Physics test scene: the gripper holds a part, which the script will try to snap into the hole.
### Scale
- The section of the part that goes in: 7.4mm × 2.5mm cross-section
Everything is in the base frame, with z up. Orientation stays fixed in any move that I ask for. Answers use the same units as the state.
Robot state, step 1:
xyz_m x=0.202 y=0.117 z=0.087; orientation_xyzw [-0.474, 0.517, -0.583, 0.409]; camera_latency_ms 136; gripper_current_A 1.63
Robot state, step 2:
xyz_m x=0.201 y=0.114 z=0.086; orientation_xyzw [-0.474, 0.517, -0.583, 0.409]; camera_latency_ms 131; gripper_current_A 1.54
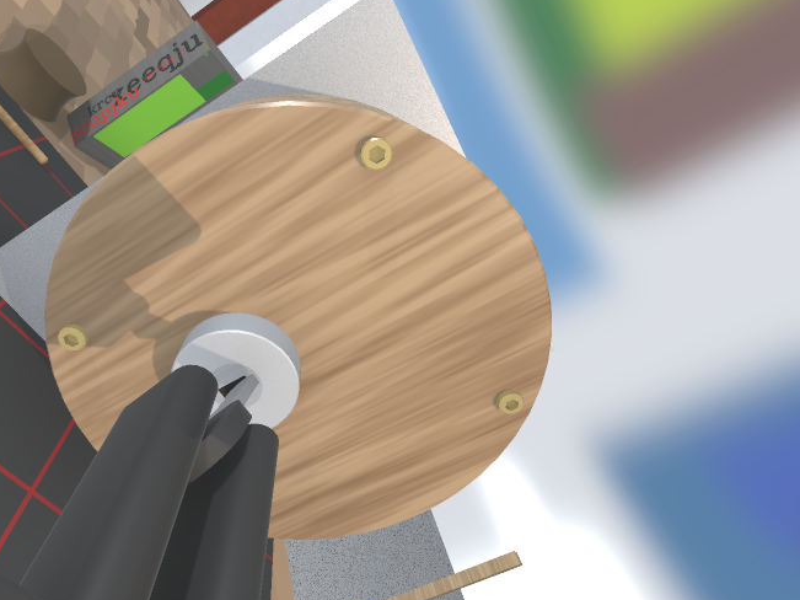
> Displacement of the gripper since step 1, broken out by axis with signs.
x=-0.001 y=-0.003 z=-0.001
